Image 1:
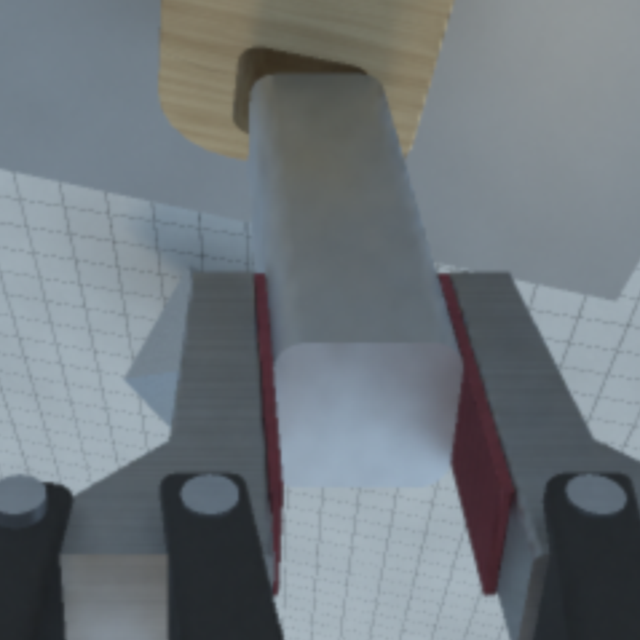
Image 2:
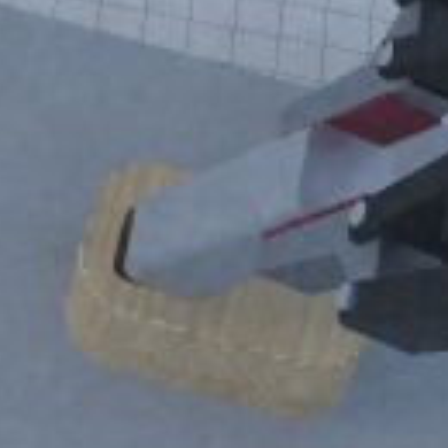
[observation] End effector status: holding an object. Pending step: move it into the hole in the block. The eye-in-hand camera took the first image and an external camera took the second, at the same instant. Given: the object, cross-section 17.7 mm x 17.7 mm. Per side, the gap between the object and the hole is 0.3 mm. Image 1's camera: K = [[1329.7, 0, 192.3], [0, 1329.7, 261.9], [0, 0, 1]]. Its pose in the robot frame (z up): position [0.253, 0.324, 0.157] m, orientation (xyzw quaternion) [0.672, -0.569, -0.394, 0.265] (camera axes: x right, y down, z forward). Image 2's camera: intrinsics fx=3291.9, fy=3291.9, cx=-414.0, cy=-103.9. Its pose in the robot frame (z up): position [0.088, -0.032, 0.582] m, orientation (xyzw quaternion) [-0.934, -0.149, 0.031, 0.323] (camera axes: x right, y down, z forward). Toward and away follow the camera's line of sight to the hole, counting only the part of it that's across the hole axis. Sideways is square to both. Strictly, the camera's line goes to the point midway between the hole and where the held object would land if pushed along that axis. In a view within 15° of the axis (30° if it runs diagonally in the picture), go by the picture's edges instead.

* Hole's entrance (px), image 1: (300, 101)
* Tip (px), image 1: (315, 135)
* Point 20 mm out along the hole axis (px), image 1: (271, 217)
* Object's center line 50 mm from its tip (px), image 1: (353, 358)
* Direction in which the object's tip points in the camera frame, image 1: [0.00, -0.53, 0.85]
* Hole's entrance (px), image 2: (165, 251)
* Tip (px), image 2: (169, 249)
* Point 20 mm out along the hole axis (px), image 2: (183, 196)
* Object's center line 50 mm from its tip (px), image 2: (314, 192)
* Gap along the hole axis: 6 mm
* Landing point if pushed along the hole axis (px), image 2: (164, 264)
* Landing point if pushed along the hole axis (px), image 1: (322, 103)
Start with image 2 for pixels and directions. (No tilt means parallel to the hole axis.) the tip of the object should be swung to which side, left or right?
right
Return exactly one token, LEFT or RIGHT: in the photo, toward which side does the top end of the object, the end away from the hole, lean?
RIGHT
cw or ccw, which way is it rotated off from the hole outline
ccw
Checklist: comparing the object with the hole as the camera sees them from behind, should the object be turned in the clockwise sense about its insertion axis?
Yes
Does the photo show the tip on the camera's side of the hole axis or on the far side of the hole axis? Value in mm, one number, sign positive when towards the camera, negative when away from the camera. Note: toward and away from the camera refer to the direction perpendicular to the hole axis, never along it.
3
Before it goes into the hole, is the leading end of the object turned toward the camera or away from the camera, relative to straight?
away
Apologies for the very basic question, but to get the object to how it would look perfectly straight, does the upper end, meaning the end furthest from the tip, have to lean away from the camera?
Yes
